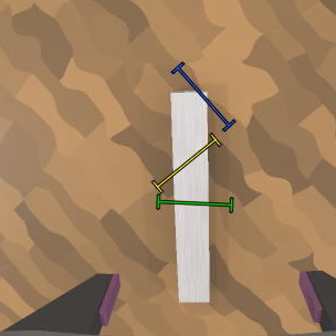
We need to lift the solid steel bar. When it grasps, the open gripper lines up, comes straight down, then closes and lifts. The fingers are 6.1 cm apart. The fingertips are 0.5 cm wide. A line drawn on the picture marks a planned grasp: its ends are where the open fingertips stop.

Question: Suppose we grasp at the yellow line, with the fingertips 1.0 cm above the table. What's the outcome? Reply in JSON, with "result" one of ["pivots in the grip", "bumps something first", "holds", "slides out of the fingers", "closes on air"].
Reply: {"result": "pivots in the grip"}
